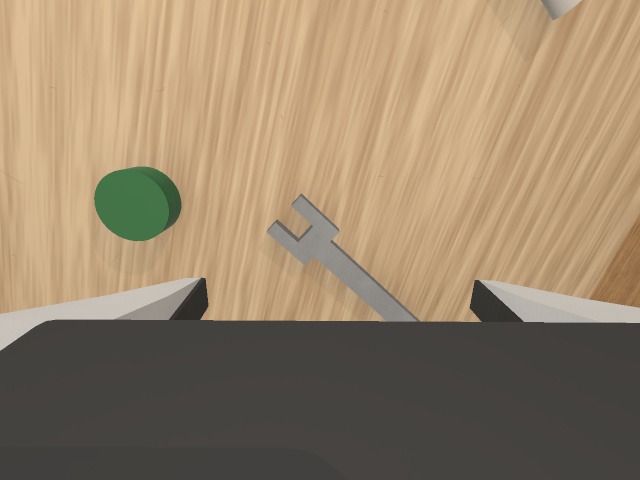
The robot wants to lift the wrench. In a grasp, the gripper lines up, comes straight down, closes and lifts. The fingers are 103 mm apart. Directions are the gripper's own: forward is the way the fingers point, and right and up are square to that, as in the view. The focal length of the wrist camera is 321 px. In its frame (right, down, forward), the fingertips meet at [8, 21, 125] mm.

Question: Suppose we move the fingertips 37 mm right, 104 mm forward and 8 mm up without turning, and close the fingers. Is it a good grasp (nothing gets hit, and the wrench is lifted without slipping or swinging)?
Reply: No.
